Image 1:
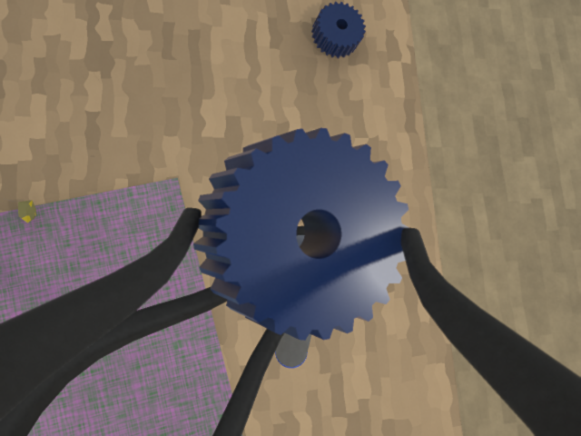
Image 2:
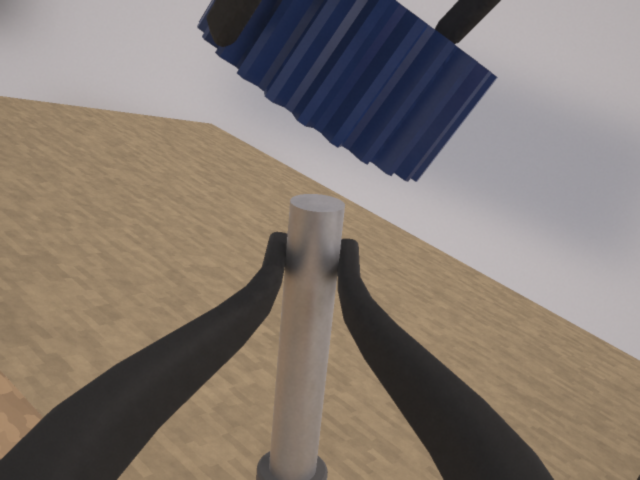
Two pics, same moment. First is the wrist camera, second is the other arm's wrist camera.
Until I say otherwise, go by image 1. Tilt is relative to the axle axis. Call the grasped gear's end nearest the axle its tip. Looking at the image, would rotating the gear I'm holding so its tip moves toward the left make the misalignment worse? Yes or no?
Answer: Yes
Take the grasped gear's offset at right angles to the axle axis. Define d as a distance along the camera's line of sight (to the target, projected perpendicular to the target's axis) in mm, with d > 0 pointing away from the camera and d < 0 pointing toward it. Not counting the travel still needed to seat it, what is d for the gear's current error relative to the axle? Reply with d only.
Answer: -2
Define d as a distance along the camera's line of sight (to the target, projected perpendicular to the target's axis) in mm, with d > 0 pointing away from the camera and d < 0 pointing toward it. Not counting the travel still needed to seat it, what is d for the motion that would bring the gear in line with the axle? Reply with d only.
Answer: 2
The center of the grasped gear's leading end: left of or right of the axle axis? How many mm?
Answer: 5 mm left
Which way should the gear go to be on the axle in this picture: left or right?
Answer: right
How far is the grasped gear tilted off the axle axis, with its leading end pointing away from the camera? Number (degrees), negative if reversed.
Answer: 20
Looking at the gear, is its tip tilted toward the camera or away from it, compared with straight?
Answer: away
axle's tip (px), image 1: [301, 252]
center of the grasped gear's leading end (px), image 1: [284, 231]
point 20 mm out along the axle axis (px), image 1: [304, 227]
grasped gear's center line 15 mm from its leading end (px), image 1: [308, 233]
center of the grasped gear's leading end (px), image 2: [313, 100]
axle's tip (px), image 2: [317, 202]
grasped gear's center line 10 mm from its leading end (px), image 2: [346, 51]
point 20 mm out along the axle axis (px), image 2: [327, 98]
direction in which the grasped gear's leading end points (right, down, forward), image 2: [-0.57, 0.76, 0.31]
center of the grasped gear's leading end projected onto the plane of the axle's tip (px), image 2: [303, 209]
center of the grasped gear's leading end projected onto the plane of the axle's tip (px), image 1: [284, 257]
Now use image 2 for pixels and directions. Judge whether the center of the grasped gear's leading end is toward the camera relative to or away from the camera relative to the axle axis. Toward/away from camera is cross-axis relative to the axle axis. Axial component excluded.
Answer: toward
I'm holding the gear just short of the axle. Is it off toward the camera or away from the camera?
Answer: It's off toward the camera.
